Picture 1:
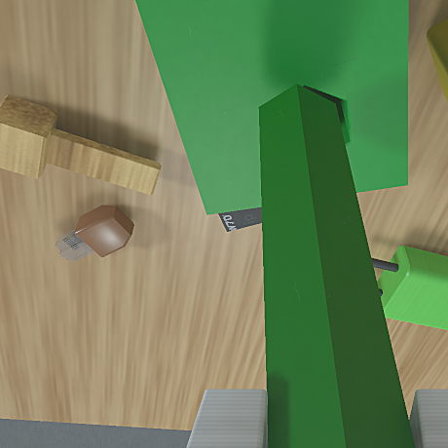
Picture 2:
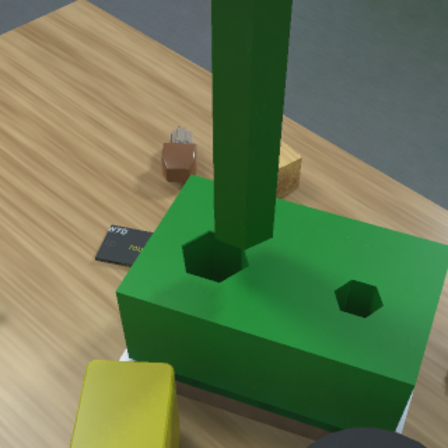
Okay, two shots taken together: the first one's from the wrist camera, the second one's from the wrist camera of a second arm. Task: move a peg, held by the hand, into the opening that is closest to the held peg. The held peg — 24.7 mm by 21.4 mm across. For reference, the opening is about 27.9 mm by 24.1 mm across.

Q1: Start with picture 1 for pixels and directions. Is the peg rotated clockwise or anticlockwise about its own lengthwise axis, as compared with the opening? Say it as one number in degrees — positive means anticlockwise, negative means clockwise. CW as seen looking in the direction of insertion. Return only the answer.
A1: -6.5

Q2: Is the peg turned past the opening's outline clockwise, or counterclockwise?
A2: clockwise

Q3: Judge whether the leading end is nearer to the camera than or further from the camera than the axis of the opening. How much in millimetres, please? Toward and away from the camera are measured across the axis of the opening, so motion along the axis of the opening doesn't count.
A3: Nearer, 10.1 mm

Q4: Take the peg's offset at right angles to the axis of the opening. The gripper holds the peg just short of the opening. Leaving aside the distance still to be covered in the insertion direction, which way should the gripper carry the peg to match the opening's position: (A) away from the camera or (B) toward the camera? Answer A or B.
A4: A
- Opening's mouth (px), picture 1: [311, 128]
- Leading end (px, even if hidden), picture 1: [297, 123]
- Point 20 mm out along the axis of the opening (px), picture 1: [316, 162]
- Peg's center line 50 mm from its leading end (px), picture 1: [311, 234]
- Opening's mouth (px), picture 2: [214, 255]
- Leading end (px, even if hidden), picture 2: [242, 228]
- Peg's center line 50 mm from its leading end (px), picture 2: [246, 109]
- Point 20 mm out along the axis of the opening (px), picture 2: [214, 217]
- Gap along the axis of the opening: 14.6 mm
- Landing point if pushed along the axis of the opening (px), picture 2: [242, 256]
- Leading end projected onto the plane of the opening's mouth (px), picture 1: [294, 99]

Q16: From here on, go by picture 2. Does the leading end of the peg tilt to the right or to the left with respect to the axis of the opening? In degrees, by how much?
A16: 0.0°
